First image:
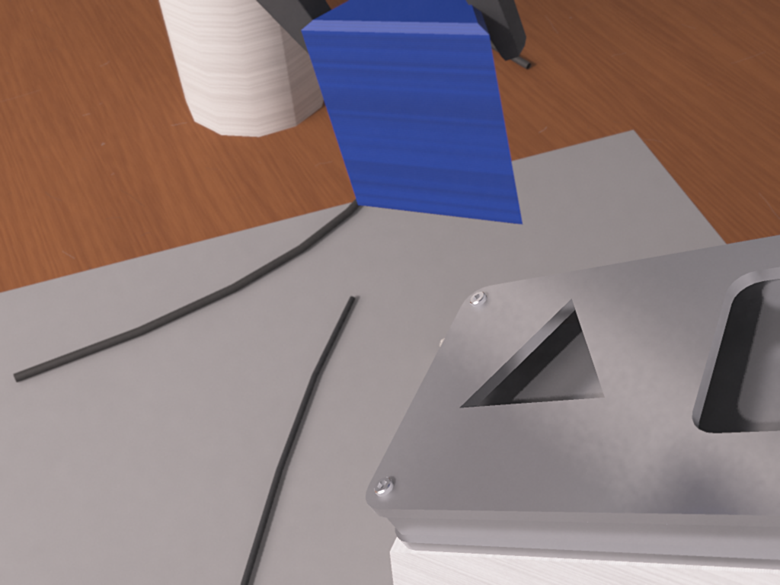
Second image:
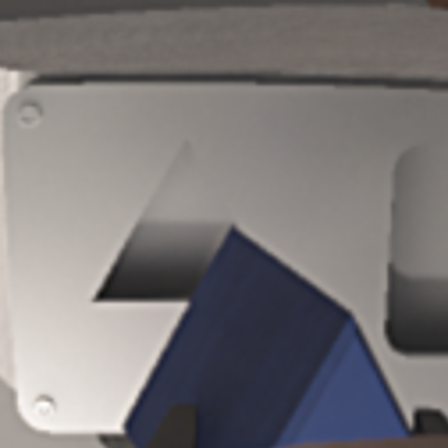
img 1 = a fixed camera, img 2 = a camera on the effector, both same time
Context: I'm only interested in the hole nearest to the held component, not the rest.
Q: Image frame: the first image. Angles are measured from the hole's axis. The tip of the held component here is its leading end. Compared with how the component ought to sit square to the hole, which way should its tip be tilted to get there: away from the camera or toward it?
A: Toward it
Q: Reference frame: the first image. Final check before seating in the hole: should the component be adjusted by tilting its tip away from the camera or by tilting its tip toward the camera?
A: It should be adjusted by tilting its tip 15° toward the camera.
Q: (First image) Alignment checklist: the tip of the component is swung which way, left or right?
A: left
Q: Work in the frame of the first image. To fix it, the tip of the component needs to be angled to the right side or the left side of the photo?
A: It needs to be angled to the right side.
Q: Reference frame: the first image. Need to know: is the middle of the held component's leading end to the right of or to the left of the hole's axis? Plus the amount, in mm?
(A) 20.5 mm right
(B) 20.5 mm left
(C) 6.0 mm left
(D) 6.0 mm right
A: D
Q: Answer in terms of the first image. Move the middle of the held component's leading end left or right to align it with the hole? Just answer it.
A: left
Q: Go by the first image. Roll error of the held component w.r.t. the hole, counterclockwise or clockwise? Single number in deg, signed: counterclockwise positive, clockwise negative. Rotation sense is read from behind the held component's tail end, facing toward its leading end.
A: -1
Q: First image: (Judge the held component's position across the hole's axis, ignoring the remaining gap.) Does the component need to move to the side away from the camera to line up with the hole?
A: Yes
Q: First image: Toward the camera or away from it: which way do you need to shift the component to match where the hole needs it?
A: Away
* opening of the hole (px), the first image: (543, 366)
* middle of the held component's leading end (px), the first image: (457, 186)
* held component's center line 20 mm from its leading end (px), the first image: (437, 98)
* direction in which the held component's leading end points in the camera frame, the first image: [0.23, 0.70, 0.67]
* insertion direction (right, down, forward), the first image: [0.54, 0.71, 0.46]
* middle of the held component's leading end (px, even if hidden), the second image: (225, 348)
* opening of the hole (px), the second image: (186, 249)
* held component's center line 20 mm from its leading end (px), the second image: (279, 401)
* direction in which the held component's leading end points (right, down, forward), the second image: [-0.37, -0.42, 0.83]
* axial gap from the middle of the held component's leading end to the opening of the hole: 50.0 mm
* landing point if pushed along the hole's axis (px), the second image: (230, 251)
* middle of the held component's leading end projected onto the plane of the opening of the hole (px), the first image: (575, 363)
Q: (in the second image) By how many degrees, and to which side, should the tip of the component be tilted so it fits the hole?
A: 22° to the right
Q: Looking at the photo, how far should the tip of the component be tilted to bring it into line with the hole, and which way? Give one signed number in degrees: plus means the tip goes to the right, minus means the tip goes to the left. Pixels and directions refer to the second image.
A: 22°
